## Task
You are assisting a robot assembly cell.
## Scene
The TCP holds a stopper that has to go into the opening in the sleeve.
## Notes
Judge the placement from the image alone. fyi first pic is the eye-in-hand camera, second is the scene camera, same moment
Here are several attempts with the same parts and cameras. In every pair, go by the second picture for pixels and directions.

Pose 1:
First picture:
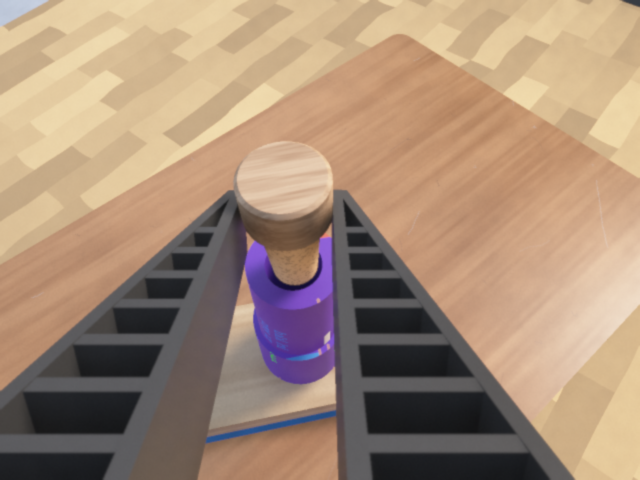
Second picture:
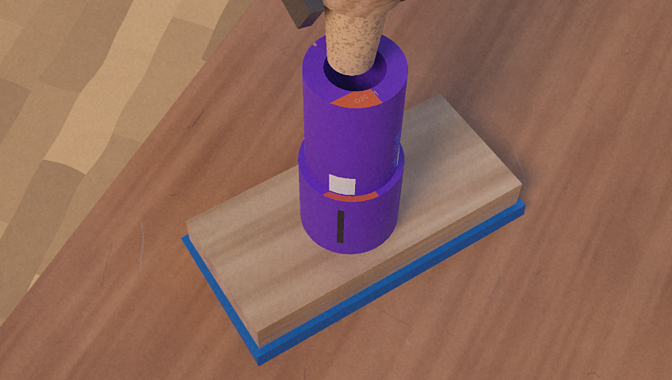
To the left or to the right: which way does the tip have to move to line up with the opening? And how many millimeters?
1.2 mm right
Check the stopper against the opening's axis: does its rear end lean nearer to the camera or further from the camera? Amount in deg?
1.5° nearer
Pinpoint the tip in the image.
[350, 57]
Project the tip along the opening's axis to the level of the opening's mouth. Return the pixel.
[350, 63]
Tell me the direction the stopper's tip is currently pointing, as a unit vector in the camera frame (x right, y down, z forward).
[-0.06, 0.54, 0.84]

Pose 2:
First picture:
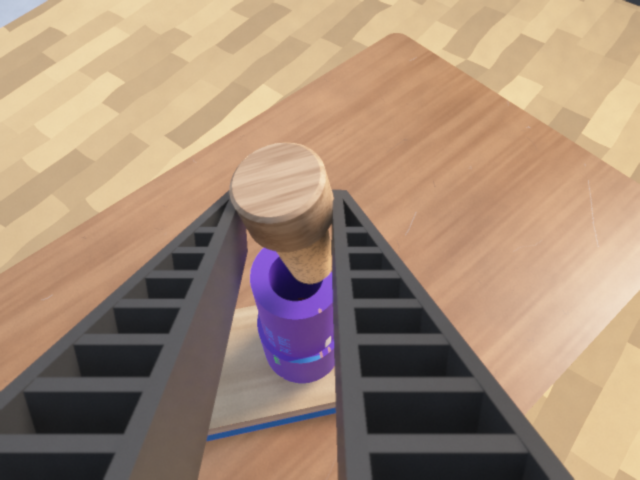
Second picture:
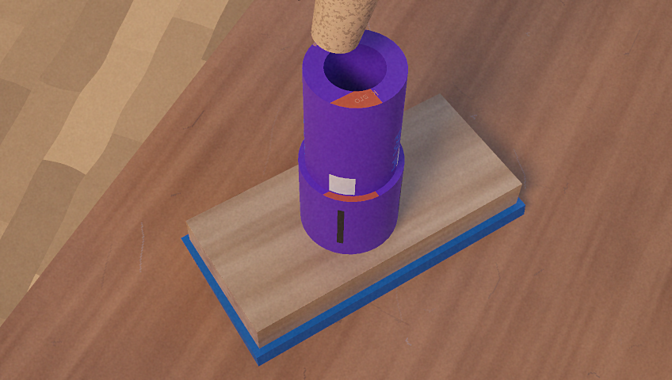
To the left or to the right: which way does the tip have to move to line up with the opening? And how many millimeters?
5.3 mm right
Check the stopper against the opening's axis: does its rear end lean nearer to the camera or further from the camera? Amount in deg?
1.2° further
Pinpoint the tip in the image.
[335, 35]
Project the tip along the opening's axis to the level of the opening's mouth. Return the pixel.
[334, 67]
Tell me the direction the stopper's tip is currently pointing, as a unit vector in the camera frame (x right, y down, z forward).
[-0.20, 0.56, 0.80]

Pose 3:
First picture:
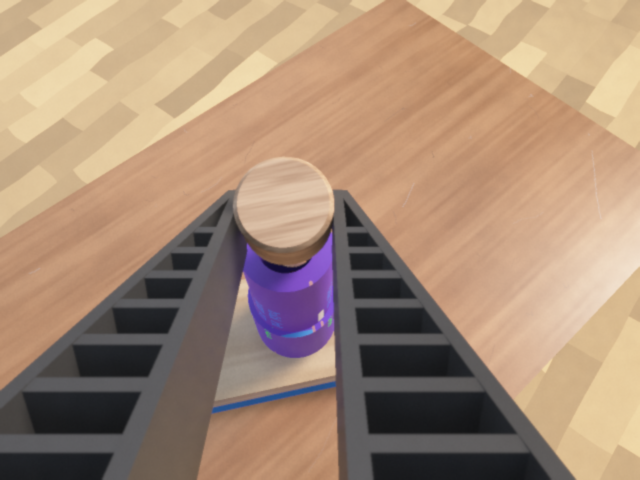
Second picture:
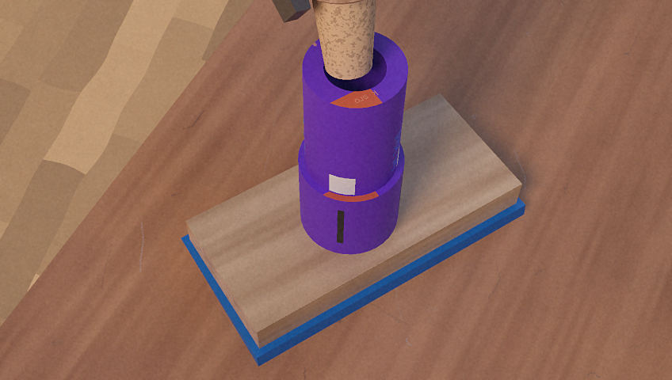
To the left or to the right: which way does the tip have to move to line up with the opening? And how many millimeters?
1.8 mm right
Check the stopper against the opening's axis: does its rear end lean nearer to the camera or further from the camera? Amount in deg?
10.2° further
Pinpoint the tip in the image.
[348, 64]
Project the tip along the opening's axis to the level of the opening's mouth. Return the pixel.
[348, 68]
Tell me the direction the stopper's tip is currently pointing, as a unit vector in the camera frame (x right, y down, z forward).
[0.06, 0.70, 0.71]
